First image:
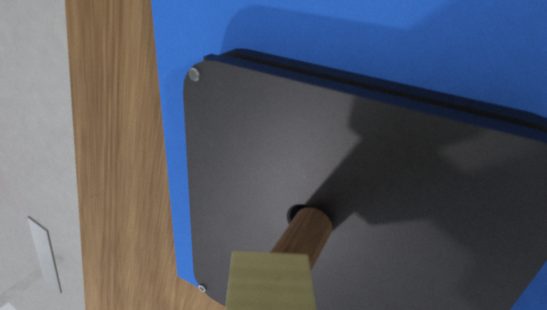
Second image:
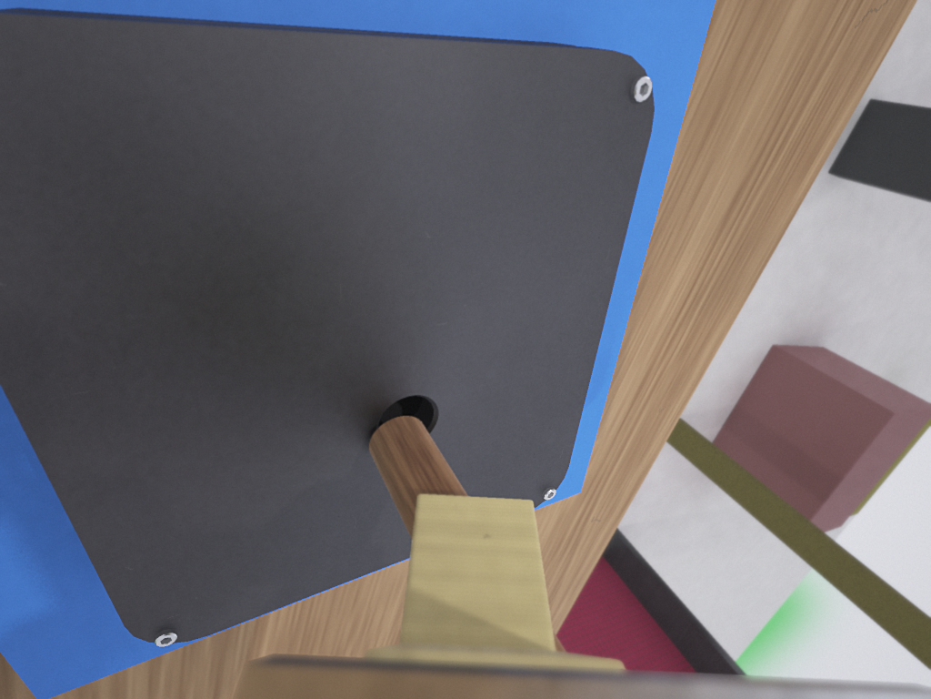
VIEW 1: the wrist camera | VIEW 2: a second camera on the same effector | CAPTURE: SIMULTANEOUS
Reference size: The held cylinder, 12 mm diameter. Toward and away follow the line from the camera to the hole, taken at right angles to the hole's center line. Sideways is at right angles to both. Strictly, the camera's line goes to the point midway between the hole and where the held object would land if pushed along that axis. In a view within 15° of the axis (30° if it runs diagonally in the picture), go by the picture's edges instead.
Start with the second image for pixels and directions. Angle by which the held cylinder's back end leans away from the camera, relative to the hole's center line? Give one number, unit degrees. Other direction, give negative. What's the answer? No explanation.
+1
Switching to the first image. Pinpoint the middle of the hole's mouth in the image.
(306, 222)
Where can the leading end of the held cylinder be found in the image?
(313, 223)
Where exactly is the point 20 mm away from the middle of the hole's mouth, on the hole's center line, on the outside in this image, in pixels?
(278, 264)
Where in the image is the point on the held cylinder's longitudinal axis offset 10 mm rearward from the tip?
(301, 244)
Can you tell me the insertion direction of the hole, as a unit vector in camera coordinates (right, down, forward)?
[0.48, -0.44, 0.76]
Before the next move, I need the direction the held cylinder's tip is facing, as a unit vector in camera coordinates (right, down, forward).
[0.47, -0.43, 0.77]
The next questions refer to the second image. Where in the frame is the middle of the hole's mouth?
(408, 422)
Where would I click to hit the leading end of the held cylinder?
(397, 439)
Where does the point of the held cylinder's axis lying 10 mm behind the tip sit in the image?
(416, 473)
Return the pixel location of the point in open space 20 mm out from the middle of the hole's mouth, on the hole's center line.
(450, 491)
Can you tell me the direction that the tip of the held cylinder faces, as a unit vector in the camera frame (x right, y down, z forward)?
[-0.45, -0.52, 0.73]
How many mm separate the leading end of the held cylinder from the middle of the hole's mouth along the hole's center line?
2 mm
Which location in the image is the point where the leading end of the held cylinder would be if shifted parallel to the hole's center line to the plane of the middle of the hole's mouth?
(394, 434)
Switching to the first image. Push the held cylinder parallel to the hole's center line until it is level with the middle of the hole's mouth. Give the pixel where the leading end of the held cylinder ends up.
(315, 220)
